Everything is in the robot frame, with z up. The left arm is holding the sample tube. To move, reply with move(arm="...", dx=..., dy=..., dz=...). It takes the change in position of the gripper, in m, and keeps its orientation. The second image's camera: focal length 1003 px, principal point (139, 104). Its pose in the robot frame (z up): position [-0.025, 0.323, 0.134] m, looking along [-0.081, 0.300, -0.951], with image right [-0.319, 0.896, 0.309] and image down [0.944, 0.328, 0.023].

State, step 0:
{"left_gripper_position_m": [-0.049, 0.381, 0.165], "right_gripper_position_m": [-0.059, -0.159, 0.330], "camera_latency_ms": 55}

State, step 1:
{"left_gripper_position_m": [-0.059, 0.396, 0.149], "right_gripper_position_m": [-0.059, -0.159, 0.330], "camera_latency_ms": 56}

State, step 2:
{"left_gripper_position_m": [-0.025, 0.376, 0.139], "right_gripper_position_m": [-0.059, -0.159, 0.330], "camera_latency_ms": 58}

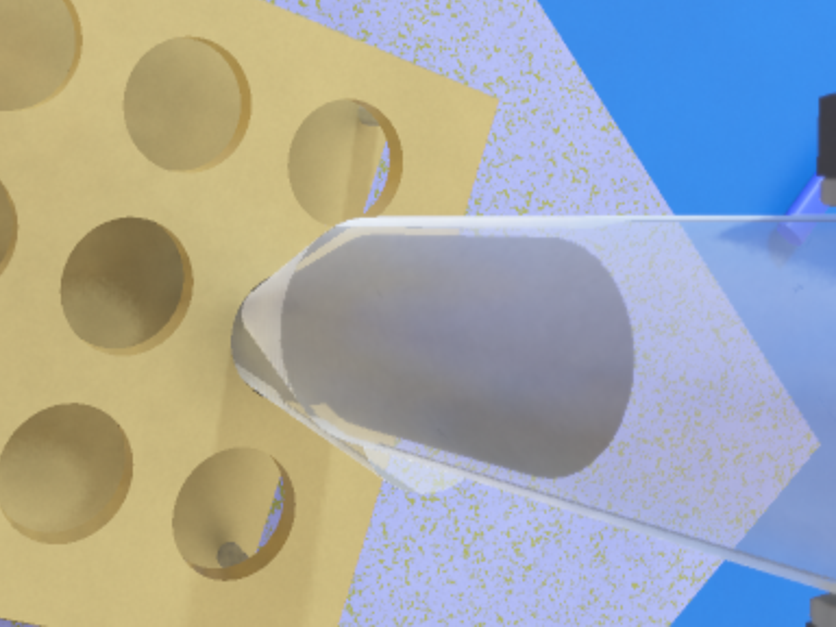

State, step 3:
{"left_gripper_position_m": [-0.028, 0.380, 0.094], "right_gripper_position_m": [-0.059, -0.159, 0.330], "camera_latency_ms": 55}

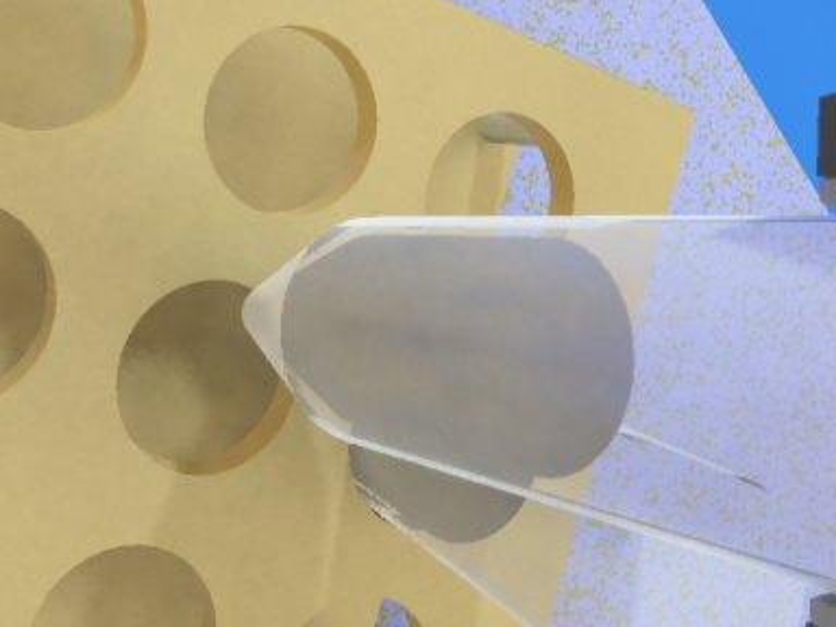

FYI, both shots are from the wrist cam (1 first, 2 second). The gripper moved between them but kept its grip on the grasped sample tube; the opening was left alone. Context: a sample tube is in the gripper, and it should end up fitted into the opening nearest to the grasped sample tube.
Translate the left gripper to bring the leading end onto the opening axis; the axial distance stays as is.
move(arm="left", dx=0.008, dy=-0.003, dz=0.000)
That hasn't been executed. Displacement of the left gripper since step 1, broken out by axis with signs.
[0.031, -0.016, -0.055]
